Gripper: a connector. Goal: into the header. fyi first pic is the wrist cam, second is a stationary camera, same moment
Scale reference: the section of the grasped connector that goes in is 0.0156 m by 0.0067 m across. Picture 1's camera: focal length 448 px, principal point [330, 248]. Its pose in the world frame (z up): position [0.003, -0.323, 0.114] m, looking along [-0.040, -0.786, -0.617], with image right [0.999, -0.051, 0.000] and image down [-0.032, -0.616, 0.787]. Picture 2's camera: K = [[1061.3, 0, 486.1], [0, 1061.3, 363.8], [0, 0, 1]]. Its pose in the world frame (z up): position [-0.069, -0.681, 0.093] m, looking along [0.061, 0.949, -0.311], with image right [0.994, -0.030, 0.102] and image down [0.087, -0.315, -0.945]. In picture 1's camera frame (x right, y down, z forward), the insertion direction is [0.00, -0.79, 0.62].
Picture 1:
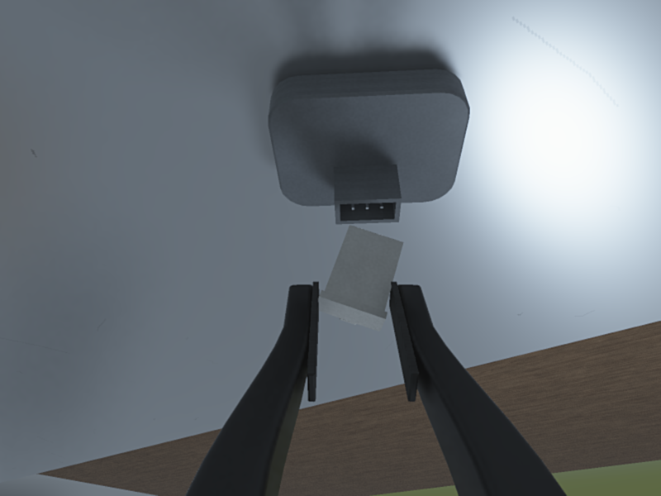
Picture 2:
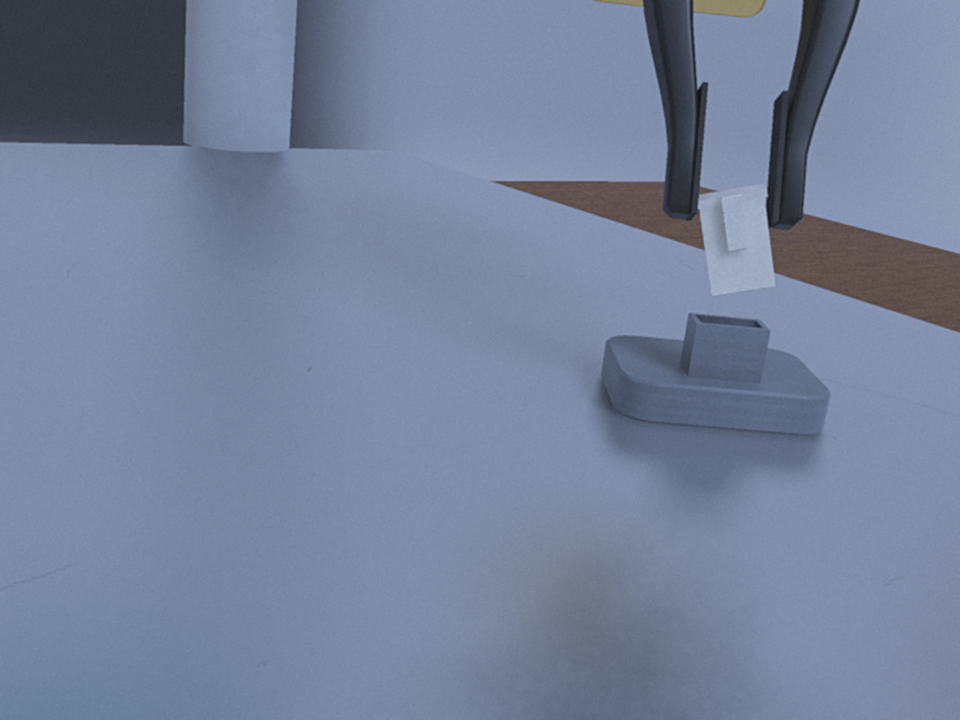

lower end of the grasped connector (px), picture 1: [374, 239]
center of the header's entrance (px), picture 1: [367, 211]
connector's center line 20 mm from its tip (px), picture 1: [355, 298]
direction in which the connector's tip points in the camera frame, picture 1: [0.30, -0.76, 0.58]
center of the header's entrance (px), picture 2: [729, 321]
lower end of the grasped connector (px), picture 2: [742, 288]
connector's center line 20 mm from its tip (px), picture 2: [732, 211]
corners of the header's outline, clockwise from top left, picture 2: [695, 314], [755, 320], [763, 328], [701, 322]
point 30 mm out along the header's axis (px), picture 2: [749, 206]
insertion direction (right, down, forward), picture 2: [-0.10, 0.94, 0.31]
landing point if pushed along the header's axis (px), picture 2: [736, 323]
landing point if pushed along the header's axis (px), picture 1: [372, 215]

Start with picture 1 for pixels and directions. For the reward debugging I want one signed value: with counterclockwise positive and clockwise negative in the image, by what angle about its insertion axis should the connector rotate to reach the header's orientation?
10°

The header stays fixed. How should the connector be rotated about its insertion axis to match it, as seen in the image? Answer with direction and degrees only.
counterclockwise 10 degrees

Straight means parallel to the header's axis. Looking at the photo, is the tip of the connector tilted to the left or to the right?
To the right.

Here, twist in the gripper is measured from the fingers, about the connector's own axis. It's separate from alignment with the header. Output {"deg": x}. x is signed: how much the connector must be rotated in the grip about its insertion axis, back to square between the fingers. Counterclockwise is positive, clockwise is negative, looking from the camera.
{"deg": 7}

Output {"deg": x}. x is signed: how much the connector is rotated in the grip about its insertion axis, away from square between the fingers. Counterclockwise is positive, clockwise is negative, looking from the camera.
{"deg": -7}

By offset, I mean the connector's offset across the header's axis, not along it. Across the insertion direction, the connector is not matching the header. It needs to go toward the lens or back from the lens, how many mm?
Toward the lens, 1.7 mm.
